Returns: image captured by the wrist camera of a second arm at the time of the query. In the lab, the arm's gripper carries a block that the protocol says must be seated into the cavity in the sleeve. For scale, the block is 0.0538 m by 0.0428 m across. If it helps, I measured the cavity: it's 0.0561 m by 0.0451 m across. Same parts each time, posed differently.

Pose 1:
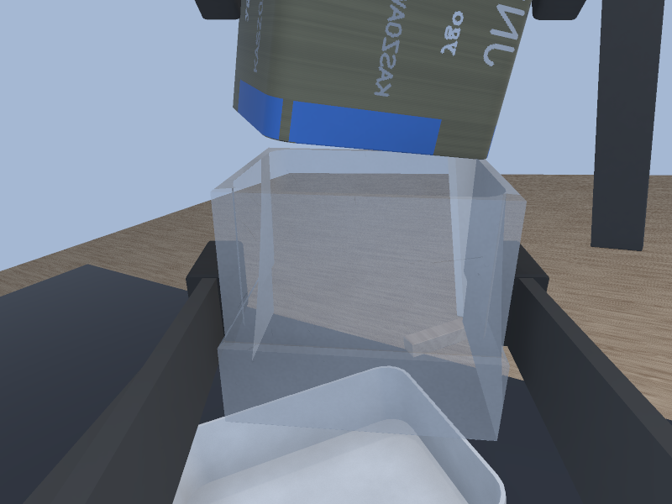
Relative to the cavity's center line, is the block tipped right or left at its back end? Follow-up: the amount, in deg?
9° right
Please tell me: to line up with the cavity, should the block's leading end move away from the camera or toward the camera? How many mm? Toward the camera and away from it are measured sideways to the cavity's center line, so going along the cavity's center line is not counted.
6.9 mm toward
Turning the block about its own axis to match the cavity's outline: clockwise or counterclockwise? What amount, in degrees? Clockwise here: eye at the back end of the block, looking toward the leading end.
27° clockwise
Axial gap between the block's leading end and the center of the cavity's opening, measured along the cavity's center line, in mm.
7.6 mm

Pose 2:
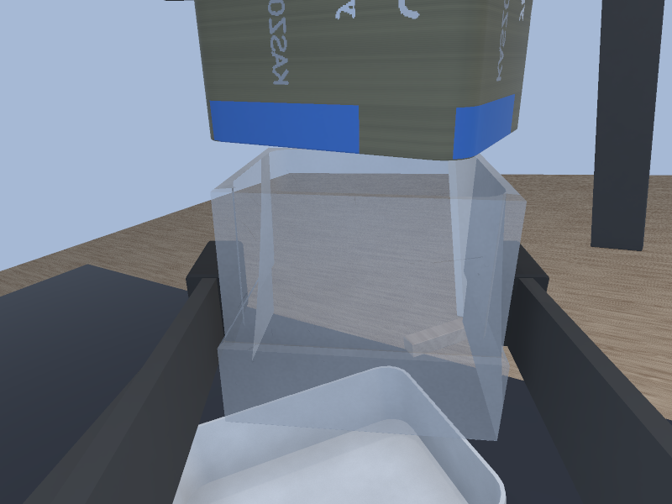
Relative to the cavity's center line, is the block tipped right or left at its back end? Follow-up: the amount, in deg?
1° left
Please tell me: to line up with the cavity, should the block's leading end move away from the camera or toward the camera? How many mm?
10.3 mm away
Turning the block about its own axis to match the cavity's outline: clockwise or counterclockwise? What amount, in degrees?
25° counterclockwise
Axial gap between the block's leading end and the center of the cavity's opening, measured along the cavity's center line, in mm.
9.7 mm

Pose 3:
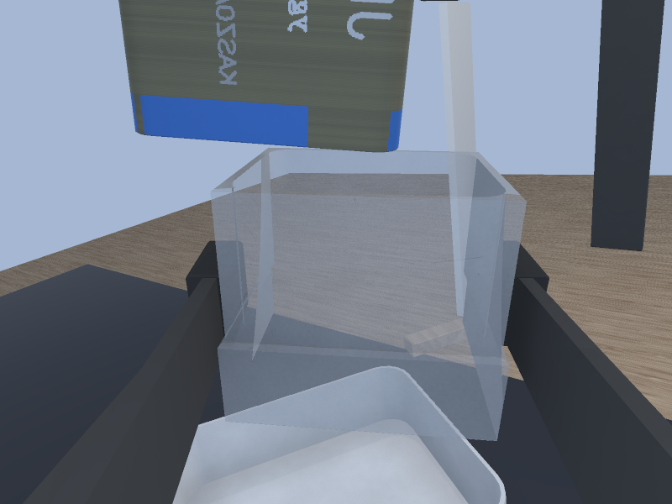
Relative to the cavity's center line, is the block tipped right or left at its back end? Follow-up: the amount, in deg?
3° right
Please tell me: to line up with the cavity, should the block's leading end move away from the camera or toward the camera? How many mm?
3.0 mm toward
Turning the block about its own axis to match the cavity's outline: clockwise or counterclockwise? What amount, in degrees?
0°
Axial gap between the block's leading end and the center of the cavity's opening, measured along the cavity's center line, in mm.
9.6 mm

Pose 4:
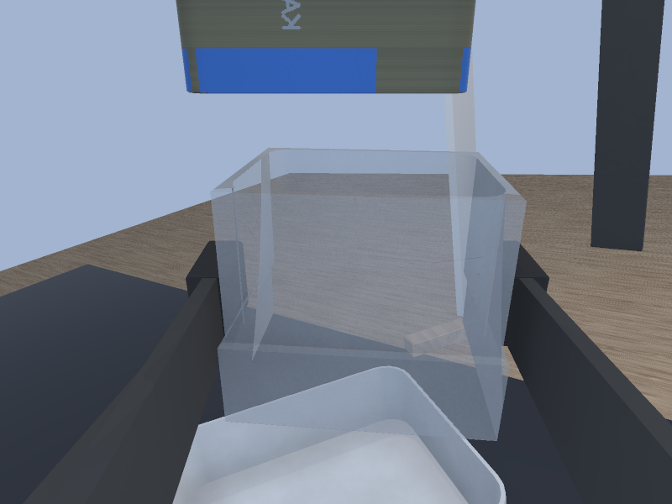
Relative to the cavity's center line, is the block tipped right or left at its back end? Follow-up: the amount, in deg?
0°
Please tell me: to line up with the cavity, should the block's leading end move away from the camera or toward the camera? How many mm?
0.9 mm toward
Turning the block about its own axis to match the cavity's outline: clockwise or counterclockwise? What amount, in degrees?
3° clockwise
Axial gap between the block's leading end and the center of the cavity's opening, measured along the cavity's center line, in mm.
18.3 mm

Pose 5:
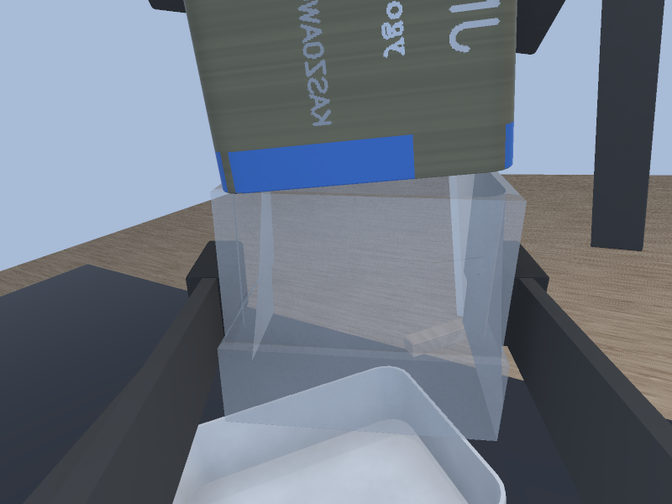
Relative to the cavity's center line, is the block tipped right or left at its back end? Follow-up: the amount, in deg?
7° left
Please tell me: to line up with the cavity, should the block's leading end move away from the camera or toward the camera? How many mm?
8.3 mm away
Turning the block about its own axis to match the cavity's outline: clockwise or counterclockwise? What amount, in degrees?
0°
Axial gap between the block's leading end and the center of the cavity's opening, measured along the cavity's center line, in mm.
3.8 mm

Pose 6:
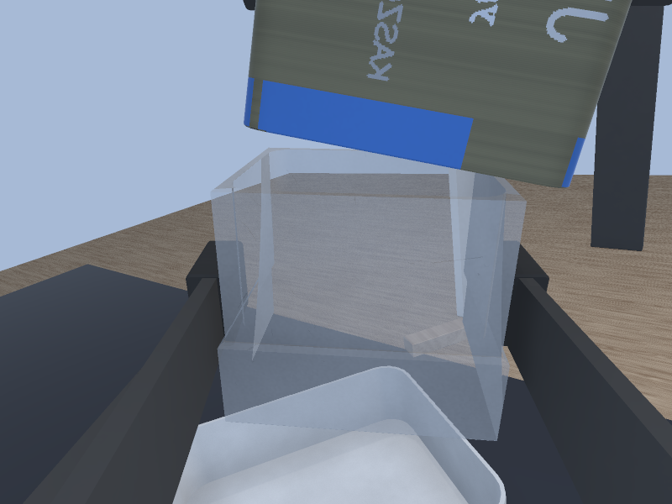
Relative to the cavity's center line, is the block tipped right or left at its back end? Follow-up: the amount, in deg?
9° right
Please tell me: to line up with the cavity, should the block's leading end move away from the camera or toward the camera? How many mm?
16.4 mm away
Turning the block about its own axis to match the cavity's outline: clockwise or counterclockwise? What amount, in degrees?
4° counterclockwise
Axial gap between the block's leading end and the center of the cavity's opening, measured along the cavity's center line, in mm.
8.3 mm

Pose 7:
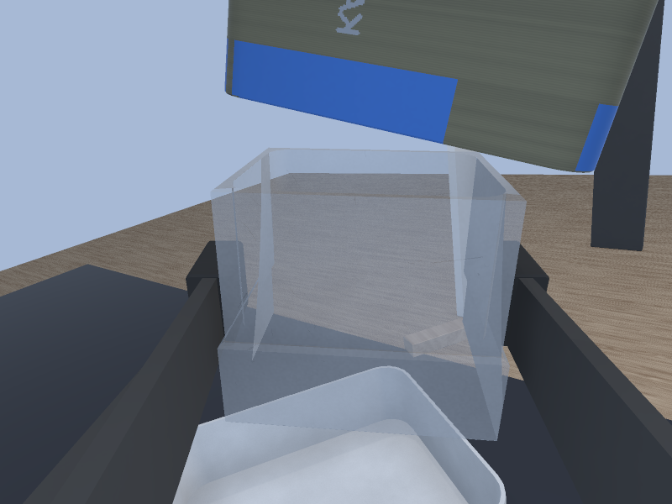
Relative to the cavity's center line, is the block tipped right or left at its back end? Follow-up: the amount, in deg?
8° right
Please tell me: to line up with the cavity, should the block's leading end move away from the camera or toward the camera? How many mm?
27.4 mm away
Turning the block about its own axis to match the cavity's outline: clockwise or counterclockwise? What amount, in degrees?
20° counterclockwise
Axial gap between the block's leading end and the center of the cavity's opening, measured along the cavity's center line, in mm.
15.0 mm

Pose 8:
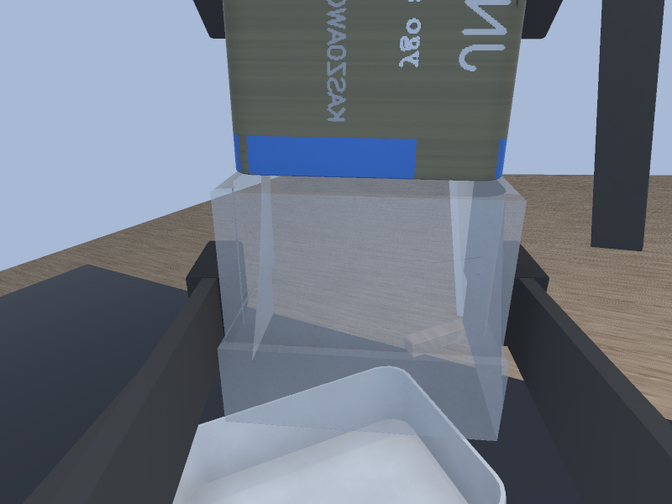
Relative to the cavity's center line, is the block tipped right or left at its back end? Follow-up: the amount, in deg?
0°
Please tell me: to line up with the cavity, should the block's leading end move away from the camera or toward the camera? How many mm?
0.0 mm
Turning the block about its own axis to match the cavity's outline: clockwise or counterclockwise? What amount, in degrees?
0°
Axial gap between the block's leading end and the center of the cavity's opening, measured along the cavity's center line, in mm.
2.7 mm
